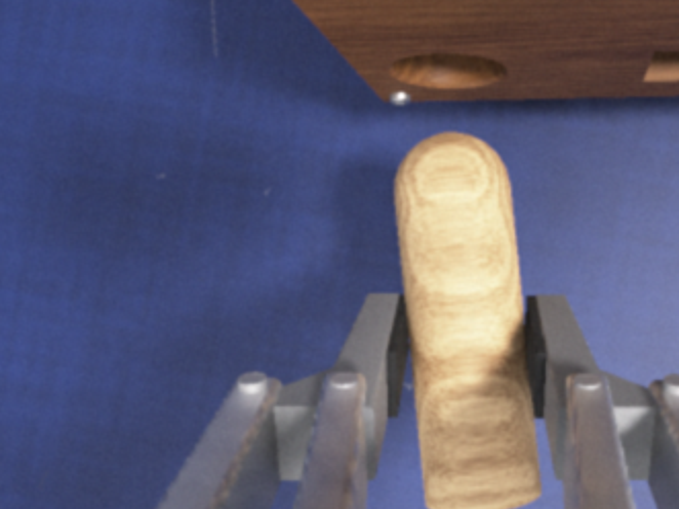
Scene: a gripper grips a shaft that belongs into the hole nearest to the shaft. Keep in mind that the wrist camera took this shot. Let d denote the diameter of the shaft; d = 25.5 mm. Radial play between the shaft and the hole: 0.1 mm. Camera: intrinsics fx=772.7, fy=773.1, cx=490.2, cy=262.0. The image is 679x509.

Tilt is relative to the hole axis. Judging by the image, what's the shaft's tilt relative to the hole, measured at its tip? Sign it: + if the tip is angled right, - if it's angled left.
-6°

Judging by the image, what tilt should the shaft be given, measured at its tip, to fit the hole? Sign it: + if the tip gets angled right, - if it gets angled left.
6°

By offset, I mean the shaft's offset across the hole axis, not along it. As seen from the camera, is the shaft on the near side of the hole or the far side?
near

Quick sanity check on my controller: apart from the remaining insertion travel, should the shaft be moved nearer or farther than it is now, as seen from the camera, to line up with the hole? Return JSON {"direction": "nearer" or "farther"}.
{"direction": "farther"}
